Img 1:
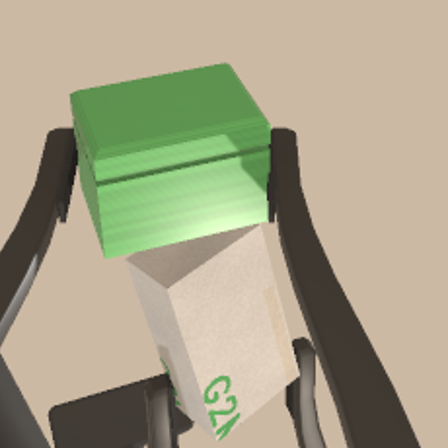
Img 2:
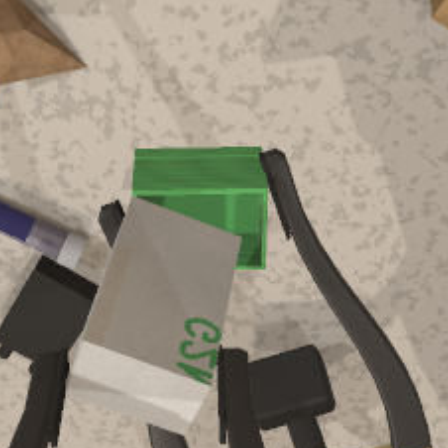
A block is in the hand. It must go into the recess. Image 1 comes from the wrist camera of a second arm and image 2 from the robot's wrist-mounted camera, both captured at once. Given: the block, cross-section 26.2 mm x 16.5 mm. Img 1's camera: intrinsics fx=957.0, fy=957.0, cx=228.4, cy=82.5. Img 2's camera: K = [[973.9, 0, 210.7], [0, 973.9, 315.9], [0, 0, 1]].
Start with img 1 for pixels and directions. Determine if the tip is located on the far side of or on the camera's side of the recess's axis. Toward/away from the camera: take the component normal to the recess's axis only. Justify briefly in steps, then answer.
Img 1: tip at [192, 241], recess at [173, 204]
Img 2: tip at [176, 242], recess at [200, 231]
Let g be the gap along the axis, d the offset away from img 1's camera, and s the offset to the right in img 1
s ≈ 3.7 mm
In img 1 it looks 8.4 mm out along the axis: 0.78 g - 0.62 d + 0.01 s = 8.4
In img 2 it looks 2.3 mm out along the axis: 0.51 g - 0.84 d + 0.2 s = 2.3
Solving: g = 17.9 mm, d = 9.0 mm
Answer: far side
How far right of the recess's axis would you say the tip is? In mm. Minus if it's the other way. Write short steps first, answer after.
Tip at [192, 241], recess at [173, 204]
Gap along the axis ≈ 18.0 mm
Pushed straight in, it lands at [189, 176]
Its miss has a component of 18.0 px right
Scale that way ≈ 4.83 px/mm
Offset = 18.0 / 4.83 = 3.7 mm
Answer: 3.7
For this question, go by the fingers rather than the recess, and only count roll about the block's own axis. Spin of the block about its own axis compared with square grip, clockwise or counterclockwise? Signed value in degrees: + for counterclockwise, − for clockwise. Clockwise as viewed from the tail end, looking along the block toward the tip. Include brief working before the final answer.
Across its tip, its midline runs from [145, 273] to [237, 211]
Square in the fingers, that would run from [137, 263] to [247, 220]
So it's rolled about 20° clockwise
Answer: -20
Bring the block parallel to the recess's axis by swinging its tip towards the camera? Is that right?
yes
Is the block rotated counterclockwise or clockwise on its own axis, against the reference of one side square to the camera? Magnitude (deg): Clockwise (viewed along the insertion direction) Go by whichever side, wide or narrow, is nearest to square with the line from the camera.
clockwise, 27°
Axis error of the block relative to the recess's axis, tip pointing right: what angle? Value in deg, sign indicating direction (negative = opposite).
-11
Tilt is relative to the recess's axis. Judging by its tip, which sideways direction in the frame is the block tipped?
Left
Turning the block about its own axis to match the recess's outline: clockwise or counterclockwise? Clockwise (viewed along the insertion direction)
counterclockwise
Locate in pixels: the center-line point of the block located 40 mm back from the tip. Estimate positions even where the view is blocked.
[232, 372]
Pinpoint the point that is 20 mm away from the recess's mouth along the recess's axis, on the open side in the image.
[177, 278]
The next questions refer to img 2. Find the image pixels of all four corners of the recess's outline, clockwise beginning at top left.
[136, 195], [263, 193], [261, 266], [140, 268]
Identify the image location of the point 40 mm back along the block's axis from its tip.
[141, 366]
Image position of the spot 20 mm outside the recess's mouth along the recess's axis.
[202, 276]
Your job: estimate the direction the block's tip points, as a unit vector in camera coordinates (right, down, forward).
[0.15, -0.67, 0.72]
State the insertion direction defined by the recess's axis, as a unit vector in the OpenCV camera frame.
[-0.03, -0.58, 0.81]
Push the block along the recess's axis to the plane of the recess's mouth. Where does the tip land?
[176, 204]
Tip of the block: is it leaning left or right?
Right.
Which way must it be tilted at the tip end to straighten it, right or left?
left
